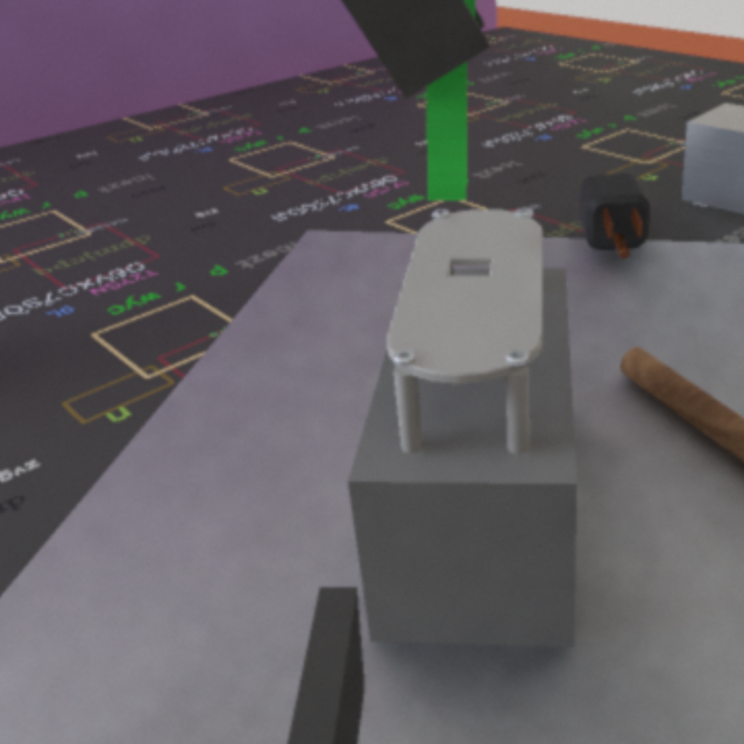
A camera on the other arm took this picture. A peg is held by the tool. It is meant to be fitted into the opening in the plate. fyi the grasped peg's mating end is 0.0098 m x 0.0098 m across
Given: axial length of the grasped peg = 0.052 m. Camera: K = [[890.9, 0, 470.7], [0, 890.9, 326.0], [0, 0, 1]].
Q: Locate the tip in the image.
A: [447, 193]

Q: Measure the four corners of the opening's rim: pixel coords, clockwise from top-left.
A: [451, 258], [491, 257], [489, 275], [448, 275]

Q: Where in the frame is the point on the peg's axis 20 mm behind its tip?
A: [446, 117]

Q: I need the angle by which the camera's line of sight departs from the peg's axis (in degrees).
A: 72

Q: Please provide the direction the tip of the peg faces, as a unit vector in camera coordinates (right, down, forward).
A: [-0.01, 0.89, 0.45]

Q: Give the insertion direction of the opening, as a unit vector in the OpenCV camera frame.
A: [0.04, 0.87, 0.49]

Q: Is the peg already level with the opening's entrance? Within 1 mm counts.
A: no

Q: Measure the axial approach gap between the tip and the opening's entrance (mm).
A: 16

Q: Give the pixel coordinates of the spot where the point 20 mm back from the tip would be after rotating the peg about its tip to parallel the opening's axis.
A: [442, 118]

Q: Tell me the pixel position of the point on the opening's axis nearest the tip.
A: [467, 208]

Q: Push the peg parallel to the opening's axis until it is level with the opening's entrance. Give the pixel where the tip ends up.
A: [450, 250]

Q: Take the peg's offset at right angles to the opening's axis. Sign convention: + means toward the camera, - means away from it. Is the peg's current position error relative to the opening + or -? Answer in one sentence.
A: The error is -.

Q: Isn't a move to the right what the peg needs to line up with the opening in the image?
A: Yes

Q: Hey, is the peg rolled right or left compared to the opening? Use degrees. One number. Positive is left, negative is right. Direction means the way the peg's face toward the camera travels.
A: -6

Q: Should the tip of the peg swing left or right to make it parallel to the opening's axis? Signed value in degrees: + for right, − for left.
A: 3

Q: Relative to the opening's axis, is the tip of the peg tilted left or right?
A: left
